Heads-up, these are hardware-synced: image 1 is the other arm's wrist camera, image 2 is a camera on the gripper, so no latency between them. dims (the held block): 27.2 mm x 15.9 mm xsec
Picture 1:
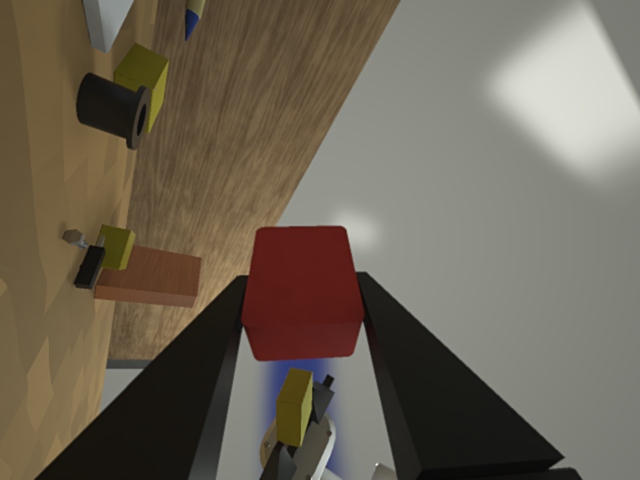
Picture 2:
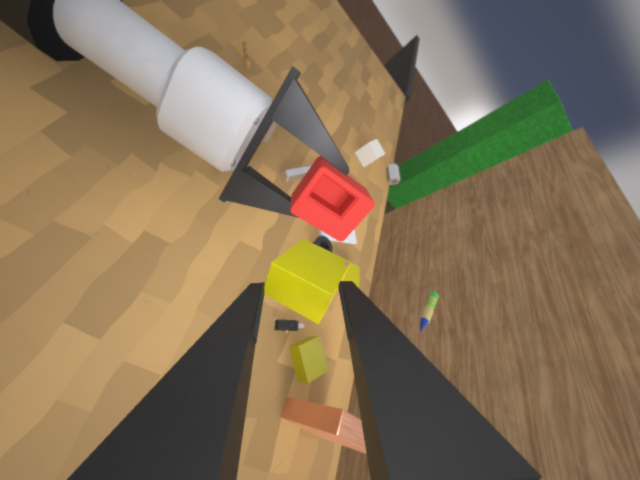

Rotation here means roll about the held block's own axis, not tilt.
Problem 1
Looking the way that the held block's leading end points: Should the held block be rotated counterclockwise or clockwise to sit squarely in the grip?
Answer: counterclockwise
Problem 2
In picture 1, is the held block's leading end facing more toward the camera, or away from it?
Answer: toward
